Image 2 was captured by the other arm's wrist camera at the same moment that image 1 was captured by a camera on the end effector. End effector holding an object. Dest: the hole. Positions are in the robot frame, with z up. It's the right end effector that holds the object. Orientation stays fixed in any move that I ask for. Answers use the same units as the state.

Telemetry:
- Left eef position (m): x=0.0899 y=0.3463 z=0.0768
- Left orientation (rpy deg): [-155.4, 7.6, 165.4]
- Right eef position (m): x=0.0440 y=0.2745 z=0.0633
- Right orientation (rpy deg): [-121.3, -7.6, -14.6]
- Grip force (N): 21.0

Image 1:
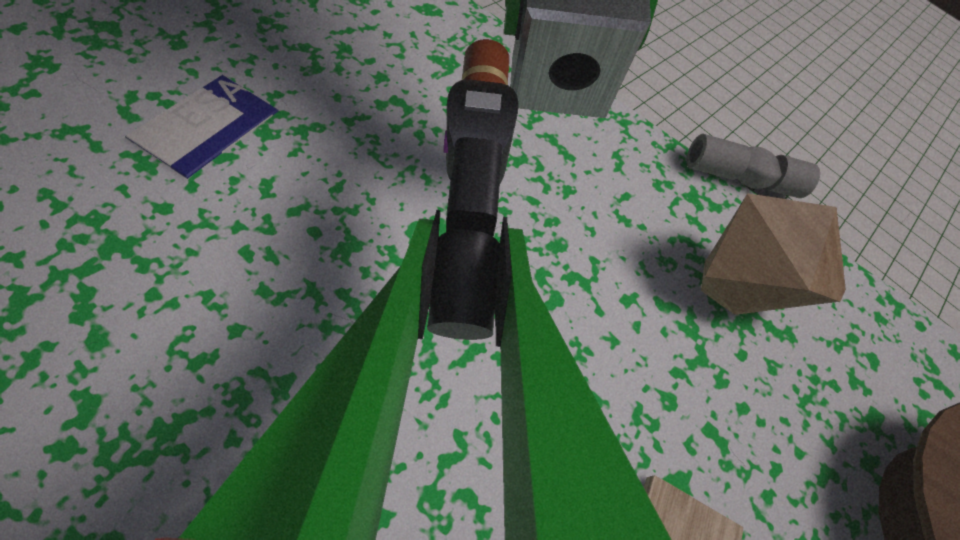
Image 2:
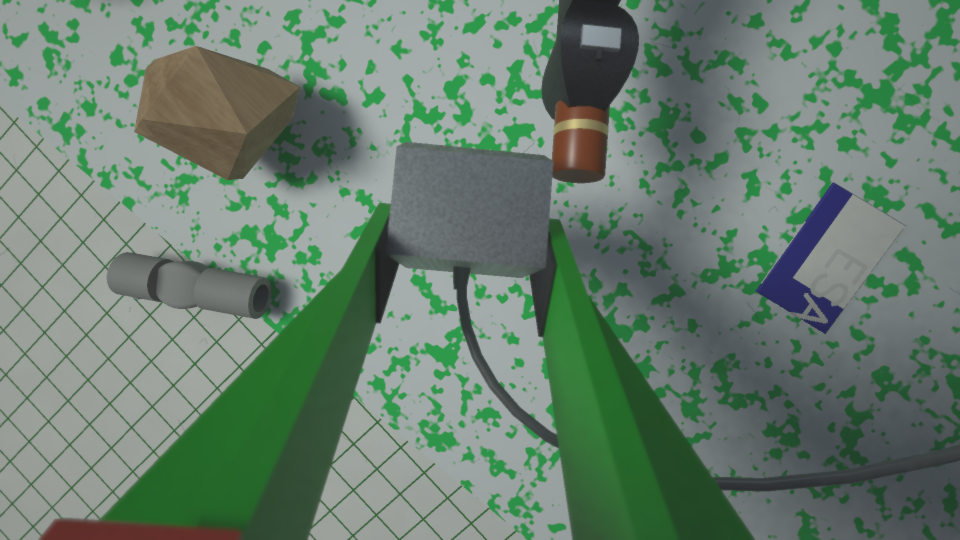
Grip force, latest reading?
21.0 N
